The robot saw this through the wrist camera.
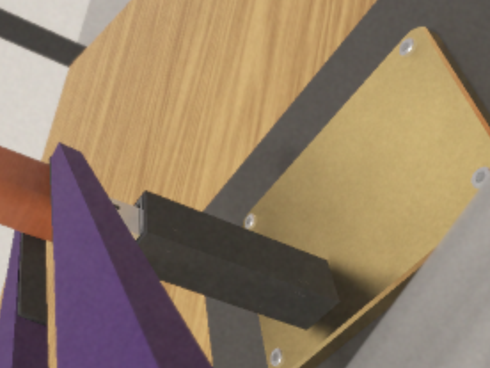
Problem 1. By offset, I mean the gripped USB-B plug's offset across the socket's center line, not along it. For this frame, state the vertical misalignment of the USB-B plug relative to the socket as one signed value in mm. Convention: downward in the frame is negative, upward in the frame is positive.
-0.9 mm
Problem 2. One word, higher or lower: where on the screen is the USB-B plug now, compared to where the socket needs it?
lower
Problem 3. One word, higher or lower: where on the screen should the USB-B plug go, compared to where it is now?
higher
